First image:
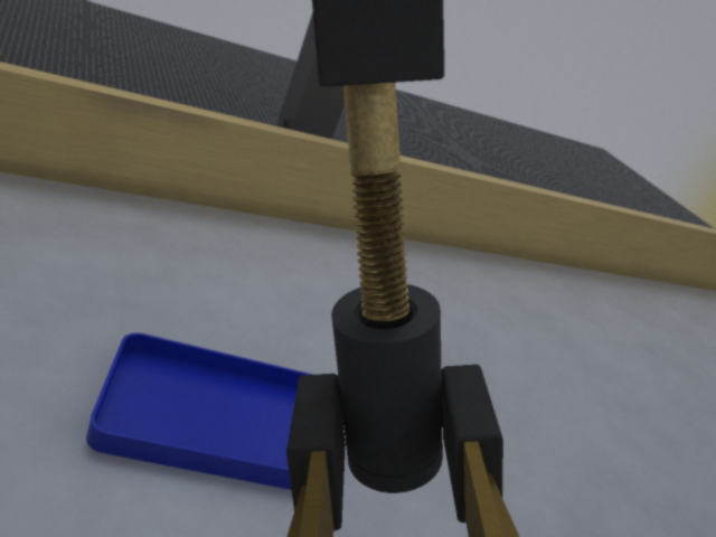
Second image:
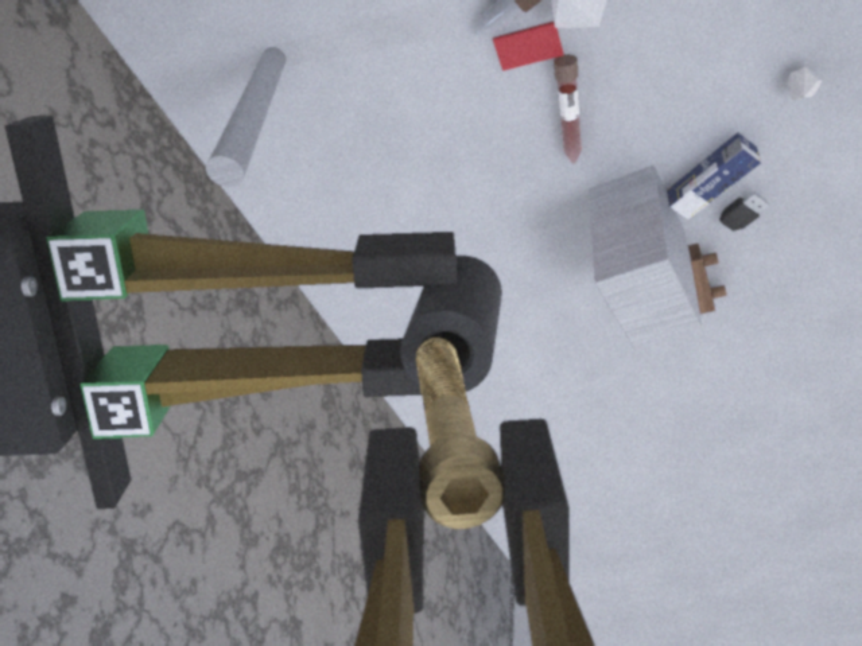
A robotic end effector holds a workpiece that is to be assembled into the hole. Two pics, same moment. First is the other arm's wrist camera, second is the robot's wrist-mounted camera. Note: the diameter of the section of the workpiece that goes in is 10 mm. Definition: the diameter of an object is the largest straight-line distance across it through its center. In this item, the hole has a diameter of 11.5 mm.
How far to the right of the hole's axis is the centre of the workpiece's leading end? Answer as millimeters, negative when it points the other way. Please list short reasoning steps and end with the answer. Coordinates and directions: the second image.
Tip at (436, 355), hole at (446, 354)
Gap along the axis ≈ 1.1 mm
Pushed straight in, it lands at (436, 353)
Its miss has a component of 9.6 px left
Scale that way ≈ 4.07 px/mm
Offset = 9.6 / 4.07 = 2.4 mm
Answer: -2.4

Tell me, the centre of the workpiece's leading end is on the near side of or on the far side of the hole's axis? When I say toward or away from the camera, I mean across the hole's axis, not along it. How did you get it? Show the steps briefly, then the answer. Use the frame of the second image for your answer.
The second image: tip at (436, 355), hole at (446, 354)
The first image: tip at (385, 313), hole at (385, 310)
Let g be the gap along the axis, d the offset away from the second image's camera, and s the offset to the right in the second image
s ≈ -2.4 mm
In the second image it looks 1.1 mm out along the axis: 0.45 g + 0.89 d + 0.01 s = 1.1
In the first image it looks -0.5 mm out along the axis: 0.83 g - 0.15 d + 0.53 s = -0.5
Solving: g = 1.1 mm, d = 0.7 mm
Answer: far side

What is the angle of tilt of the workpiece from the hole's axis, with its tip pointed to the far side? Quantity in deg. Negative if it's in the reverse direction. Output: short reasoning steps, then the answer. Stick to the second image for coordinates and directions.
Tip at (436, 355)
50 mm back along its center line: (458, 468)
If it were straight, that would be at (402, 471)
The difference has a component of 14.7 px to the near side
At about 4.45 px/mm, that's 14.7 / 4.45 = 3.3 mm
Its rear end leans asin(3.3 / 50) = 4° that way, so its tip points to the far side
Answer: 4

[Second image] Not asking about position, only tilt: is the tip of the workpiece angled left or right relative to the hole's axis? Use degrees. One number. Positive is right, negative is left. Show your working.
Tip at (436, 355)
50 mm back along its center line: (458, 468)
If it were straight, that would be at (402, 471)
The difference has a component of 53.9 px right
At about 5.32 px/mm, that's 53.9 / 5.32 = 10.1 mm
Its rear end leans asin(10.1 / 50) = 12° that way, so its tip points left
Answer: -12

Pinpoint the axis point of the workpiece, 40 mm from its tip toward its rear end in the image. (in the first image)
(371, 115)

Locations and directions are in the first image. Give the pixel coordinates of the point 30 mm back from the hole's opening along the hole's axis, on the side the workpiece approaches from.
(377, 177)

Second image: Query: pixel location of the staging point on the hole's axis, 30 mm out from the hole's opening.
(430, 415)

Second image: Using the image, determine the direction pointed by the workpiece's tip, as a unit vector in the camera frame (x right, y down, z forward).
[-0.11, -0.38, 0.92]

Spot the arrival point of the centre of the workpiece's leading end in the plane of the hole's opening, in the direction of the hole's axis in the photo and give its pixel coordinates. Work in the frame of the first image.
(386, 317)

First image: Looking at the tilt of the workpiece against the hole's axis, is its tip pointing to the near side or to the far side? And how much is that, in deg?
near side, 12°

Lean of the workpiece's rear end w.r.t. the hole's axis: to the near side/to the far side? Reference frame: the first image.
far side
